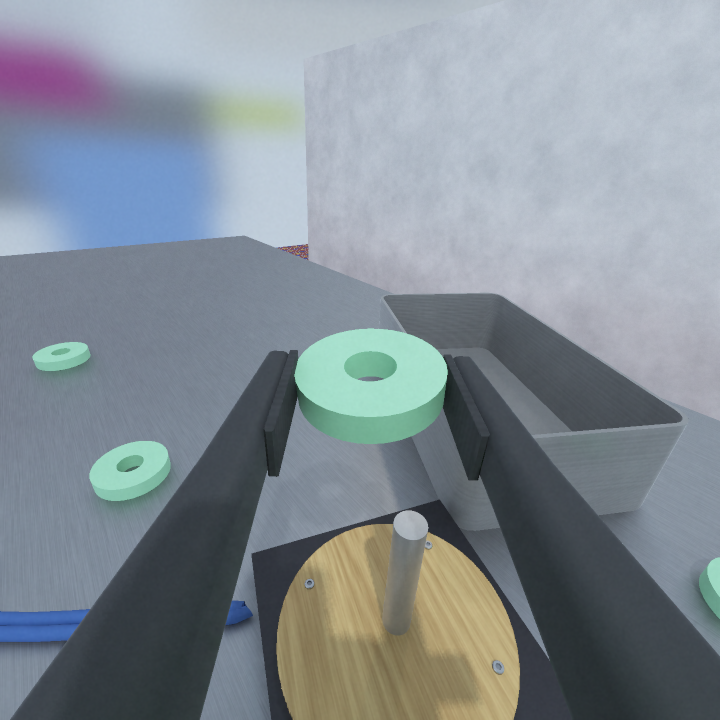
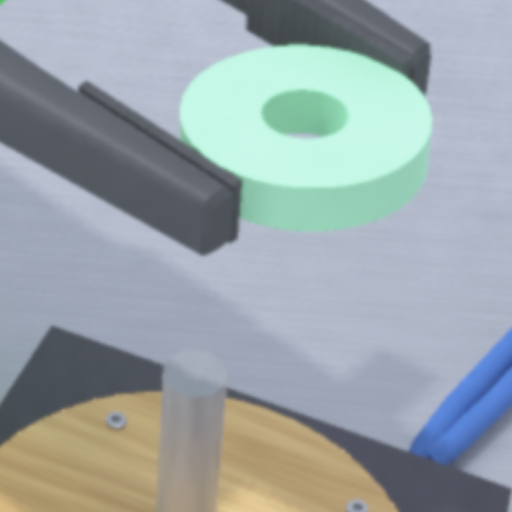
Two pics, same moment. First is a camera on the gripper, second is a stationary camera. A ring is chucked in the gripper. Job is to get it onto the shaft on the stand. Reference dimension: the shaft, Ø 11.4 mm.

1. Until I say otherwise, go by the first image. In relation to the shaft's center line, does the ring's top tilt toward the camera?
Yes

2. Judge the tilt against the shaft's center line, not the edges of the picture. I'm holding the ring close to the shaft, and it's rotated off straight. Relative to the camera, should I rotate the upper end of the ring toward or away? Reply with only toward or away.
away

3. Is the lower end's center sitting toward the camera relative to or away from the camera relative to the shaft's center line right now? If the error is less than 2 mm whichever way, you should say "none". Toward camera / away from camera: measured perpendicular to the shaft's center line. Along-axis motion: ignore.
Away

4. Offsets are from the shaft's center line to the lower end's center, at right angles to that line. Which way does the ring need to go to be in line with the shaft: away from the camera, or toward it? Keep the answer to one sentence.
It needs to go toward the camera.

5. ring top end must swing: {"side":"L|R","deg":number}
{"side":"R","deg":3}

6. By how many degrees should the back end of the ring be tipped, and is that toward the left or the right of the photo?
3°, toward the right.

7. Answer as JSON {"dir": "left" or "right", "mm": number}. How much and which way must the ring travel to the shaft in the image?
{"dir": "right", "mm": 16.5}
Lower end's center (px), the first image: [370, 391]
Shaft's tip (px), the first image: [410, 524]
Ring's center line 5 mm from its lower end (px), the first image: [370, 377]
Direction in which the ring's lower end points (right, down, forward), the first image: [0.02, 0.83, 0.56]
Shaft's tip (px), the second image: [195, 373]
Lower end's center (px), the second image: [302, 158]
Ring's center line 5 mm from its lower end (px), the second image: [303, 133]
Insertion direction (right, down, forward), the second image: [0.03, 0.77, 0.64]
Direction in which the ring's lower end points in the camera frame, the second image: [0.05, 0.84, 0.54]
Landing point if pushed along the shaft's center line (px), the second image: [283, 350]
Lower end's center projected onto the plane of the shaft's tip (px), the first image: [363, 505]

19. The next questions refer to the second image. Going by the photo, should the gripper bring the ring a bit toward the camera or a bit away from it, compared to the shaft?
A bit toward the camera, 7.6 mm.

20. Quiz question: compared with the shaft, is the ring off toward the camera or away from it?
Away from it
